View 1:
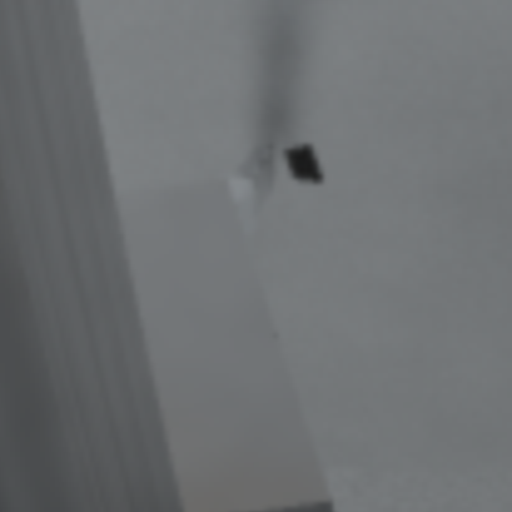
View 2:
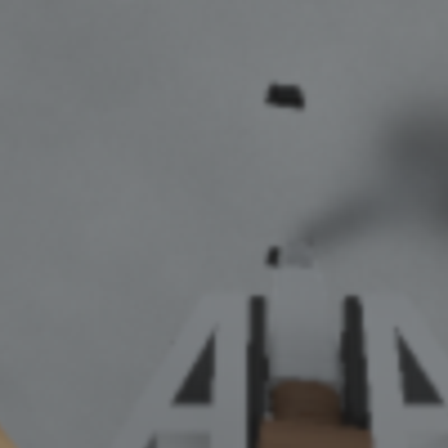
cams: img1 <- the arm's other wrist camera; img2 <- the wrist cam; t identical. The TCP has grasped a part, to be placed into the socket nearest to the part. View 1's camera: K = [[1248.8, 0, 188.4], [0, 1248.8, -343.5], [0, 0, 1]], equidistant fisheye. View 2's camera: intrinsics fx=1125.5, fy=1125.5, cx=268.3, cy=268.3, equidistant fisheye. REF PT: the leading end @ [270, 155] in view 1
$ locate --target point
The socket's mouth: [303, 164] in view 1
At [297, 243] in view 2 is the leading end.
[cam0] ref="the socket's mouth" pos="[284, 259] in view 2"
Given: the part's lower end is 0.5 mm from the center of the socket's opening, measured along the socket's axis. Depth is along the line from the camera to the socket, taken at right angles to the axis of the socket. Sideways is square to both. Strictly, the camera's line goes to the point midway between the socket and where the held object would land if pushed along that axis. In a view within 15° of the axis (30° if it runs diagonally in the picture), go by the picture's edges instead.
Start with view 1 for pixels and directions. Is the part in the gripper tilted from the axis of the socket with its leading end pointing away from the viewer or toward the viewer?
Away

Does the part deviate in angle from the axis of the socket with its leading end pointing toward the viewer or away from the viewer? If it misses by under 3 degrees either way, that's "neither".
Away

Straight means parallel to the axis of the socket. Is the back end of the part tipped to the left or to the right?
left

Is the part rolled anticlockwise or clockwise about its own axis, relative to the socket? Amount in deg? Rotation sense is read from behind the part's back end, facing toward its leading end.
Hard to tell from this view: probably between 29 degrees clockwise and 2 degrees anticlockwise. A closer look or another angle would help.

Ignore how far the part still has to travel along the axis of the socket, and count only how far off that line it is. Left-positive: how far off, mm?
3.5 mm

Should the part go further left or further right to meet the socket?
right

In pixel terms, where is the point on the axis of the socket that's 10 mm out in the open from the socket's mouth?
[285, 237]

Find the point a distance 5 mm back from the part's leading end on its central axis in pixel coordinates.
[256, 175]

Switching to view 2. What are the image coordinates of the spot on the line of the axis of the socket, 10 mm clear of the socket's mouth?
[258, 287]

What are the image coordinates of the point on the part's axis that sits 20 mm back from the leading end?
[300, 308]

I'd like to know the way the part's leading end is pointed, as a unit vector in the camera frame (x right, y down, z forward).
[0.00, -0.43, 0.90]

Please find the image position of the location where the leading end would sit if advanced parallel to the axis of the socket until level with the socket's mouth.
[298, 242]

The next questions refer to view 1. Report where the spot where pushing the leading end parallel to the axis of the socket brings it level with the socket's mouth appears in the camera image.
[271, 151]
